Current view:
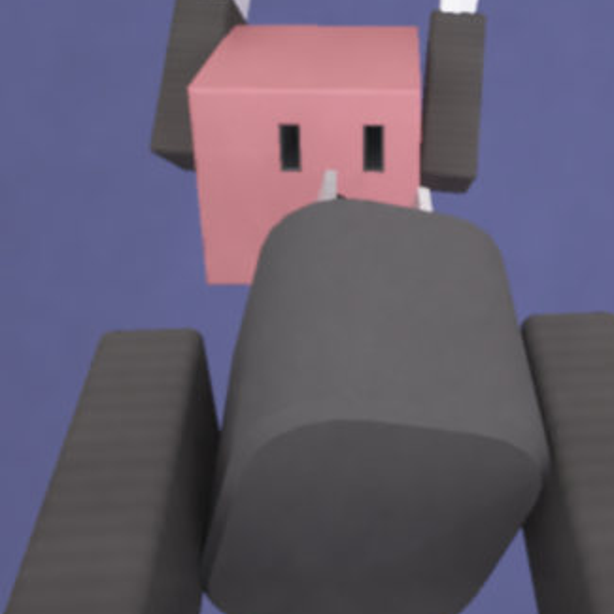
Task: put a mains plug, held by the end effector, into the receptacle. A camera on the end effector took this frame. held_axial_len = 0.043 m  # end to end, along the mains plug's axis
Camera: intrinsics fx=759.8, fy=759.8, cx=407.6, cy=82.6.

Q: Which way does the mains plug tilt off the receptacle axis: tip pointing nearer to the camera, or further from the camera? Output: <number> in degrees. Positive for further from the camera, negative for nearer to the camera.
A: -10
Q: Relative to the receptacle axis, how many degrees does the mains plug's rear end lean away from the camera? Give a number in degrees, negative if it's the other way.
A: 10
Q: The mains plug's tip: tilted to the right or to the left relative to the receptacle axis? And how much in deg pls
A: Left, 5 deg
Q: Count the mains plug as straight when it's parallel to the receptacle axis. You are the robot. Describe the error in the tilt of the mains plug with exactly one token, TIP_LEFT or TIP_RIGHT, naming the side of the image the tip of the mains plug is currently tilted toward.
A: TIP_LEFT
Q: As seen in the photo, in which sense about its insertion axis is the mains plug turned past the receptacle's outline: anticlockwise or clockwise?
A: clockwise
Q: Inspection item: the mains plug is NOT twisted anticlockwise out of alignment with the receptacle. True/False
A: True
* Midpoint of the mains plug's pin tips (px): x=362, y=223
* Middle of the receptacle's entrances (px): x=332, y=178
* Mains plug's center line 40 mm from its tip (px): x=367, y=512
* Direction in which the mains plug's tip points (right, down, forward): [-0.06, -0.52, 0.85]
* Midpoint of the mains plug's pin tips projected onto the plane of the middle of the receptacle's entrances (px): x=366, y=178
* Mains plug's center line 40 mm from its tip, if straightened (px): x=338, y=460
